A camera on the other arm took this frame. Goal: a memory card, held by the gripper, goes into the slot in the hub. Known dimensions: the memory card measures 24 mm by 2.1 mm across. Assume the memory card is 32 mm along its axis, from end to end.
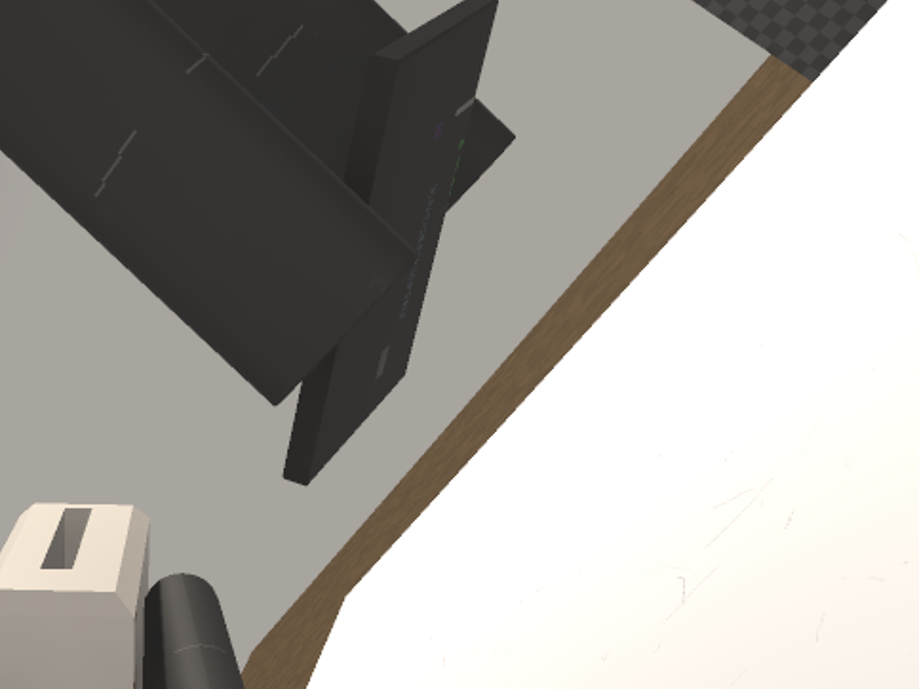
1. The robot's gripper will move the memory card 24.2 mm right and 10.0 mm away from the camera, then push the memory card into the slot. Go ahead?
No. That move goes the wrong way. Swing the memory card's rear end 7 degrees left and 19 degrees away from the camera, pivoting on its leading end. Turn it 23 degrees counterclockwise, as seen from its rear end. Shift the memory card 24.2 mm left and 10.0 mm away from the camera. Then slide it straight in.
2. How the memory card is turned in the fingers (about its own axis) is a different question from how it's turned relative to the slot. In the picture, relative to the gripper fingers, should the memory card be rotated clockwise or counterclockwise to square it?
It should be rotated counterclockwise.
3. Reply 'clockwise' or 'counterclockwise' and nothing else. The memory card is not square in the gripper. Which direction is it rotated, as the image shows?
clockwise
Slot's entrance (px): (68, 536)
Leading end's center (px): (347, 424)
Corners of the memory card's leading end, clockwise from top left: (382, 370), (404, 377), (306, 488), (281, 479)
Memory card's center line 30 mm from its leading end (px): (433, 53)
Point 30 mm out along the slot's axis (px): (68, 200)
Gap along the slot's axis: 12.4 mm
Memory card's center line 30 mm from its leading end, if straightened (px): (368, 37)
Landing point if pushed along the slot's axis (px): (339, 568)
